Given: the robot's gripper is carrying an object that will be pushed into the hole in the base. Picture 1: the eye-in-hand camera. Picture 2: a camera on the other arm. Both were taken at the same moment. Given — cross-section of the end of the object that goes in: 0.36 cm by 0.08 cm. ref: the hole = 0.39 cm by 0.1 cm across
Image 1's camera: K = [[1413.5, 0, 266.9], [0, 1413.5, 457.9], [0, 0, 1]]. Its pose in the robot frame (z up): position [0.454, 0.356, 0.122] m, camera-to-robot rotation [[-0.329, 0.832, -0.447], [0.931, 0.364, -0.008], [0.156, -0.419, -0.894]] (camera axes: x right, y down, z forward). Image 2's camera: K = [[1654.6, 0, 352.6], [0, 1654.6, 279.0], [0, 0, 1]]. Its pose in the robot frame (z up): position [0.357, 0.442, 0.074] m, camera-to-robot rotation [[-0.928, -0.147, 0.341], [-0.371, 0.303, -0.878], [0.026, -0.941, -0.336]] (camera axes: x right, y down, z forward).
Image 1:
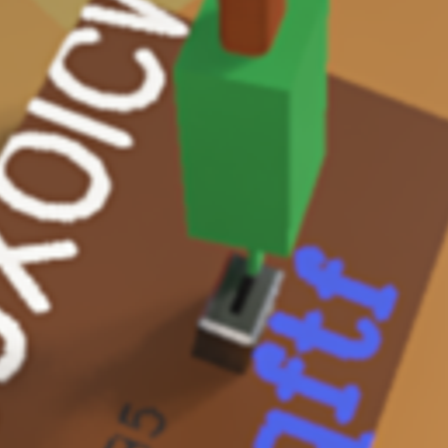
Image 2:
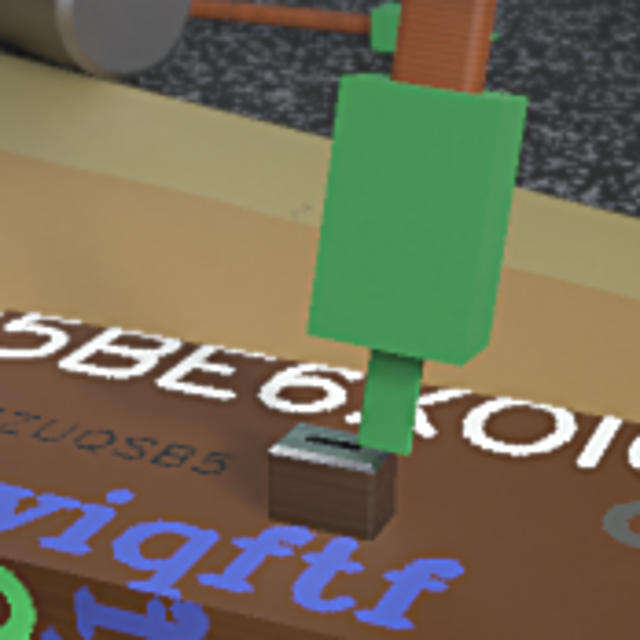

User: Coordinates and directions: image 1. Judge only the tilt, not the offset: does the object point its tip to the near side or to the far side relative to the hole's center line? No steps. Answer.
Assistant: near side
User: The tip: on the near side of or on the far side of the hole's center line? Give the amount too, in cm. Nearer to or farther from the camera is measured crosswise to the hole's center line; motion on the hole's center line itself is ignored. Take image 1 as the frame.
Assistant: far side, 0.36 cm
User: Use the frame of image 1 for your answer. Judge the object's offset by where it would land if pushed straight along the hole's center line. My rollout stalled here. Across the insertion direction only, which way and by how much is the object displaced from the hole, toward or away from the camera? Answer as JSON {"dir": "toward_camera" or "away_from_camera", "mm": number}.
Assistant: {"dir": "away_from_camera", "mm": 3.6}
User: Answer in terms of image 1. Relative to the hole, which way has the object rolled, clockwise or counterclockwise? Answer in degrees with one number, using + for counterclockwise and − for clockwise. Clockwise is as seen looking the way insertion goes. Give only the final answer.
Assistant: 3
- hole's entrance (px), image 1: (242, 294)
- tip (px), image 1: (258, 258)
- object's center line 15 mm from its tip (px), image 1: (255, 124)
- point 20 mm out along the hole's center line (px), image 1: (284, 138)
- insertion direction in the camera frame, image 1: [-0.16, 0.42, 0.89]
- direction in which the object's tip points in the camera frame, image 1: [0.01, 0.52, 0.86]
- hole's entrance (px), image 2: (333, 443)
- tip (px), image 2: (383, 448)
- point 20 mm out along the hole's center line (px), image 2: (340, 154)
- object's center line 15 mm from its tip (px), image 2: (416, 226)
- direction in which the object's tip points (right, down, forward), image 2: [-0.14, 0.97, 0.18]
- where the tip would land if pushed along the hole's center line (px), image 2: (383, 453)
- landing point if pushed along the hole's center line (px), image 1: (257, 260)
